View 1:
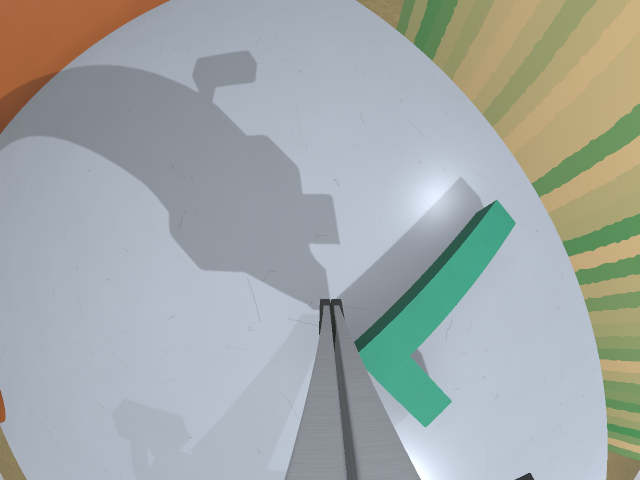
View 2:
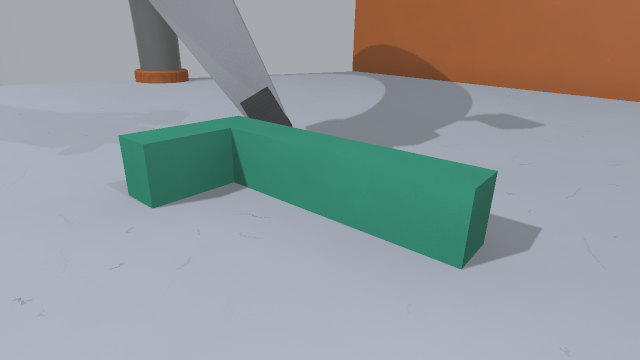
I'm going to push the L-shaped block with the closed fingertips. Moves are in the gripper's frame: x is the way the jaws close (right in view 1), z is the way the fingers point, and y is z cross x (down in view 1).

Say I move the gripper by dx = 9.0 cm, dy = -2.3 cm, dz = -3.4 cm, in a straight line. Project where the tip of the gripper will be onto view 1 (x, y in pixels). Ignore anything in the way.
(495, 302)

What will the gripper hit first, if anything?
The L-shaped block

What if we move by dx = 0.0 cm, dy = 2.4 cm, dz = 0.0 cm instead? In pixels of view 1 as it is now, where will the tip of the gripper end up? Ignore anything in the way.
(328, 342)

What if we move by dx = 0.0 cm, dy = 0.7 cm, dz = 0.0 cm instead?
(329, 322)
